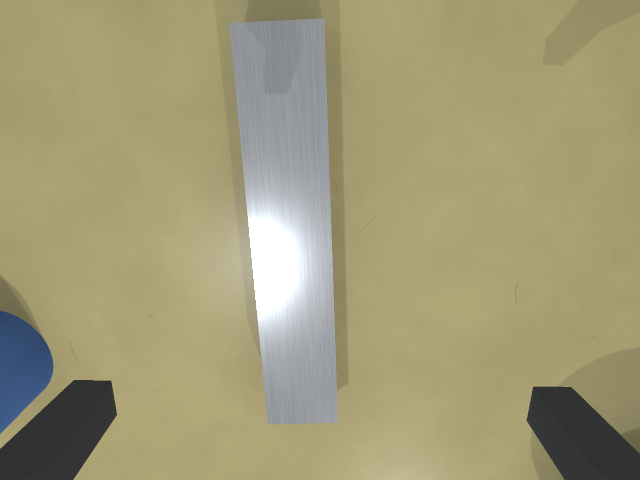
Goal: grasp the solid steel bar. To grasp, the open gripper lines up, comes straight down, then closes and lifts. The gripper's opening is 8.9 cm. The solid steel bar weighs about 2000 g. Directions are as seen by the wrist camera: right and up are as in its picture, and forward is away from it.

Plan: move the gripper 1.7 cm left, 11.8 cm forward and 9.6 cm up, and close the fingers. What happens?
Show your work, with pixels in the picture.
Open fingertips: [196, 115] and [375, 117]
Their height above the table: 1.6 cm
Way in: clear.
The fingers overlap it by 1.3 cm from their tips.
Width at the pads: 4.1 cm
Once gripped, the pads press on it head-on.
Weight: about 2000 g
Center of mass: [293, 243], 6.7 cm horizontally from the middle of where it's gripped
That's more twist than the pads can resist.
Answer: It swings in the fingers, since they grip too far from its center of mass.

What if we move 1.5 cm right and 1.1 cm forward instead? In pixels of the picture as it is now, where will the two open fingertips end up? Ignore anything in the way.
[201, 380] and [570, 385]

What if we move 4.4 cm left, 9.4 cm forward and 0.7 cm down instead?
[119, 333] and [321, 335]
